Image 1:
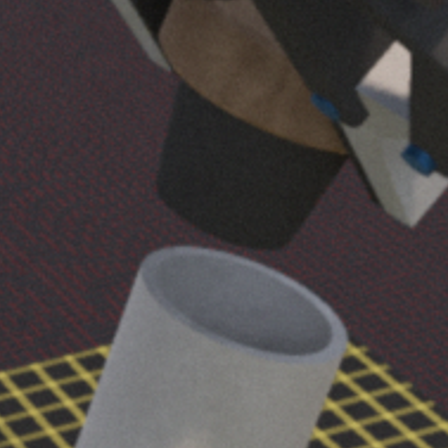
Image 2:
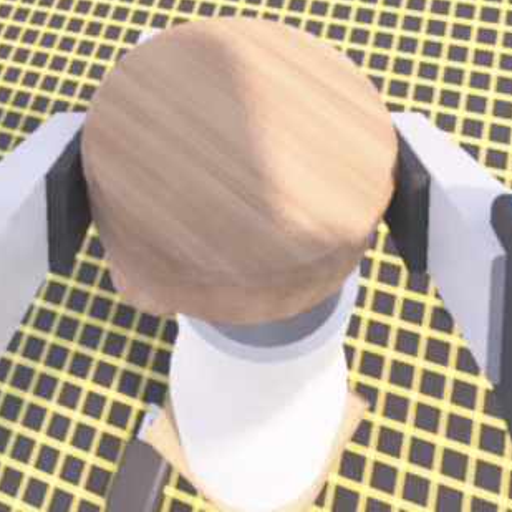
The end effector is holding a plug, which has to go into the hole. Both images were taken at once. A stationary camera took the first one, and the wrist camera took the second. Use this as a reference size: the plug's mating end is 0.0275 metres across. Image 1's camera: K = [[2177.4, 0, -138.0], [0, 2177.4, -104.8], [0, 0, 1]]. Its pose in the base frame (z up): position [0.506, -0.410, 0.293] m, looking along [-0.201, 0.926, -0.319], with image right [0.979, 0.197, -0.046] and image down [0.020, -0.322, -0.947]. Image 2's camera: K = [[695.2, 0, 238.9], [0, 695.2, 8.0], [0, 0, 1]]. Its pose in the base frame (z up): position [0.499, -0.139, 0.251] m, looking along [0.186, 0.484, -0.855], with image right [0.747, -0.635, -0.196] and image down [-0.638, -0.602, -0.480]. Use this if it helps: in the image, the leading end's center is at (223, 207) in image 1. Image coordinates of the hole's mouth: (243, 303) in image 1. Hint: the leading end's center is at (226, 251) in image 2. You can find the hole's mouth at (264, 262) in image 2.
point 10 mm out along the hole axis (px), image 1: (265, 246)
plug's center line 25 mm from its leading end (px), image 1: (286, 67)
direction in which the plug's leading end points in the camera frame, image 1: [-0.32, 0.88, 0.34]
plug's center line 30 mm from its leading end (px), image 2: (239, 145)
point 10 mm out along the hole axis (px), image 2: (266, 235)
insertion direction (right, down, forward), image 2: [0.00, 0.69, 0.72]
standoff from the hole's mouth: 14 mm
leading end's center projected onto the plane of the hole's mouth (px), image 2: (227, 286)
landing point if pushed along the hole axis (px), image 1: (195, 284)
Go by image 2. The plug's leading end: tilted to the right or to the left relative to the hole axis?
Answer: left
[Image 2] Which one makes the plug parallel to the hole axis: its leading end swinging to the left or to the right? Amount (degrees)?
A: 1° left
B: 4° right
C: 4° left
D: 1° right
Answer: B
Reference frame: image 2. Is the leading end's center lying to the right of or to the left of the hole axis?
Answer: left
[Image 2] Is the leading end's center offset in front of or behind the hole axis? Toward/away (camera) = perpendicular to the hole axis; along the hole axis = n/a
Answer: in front
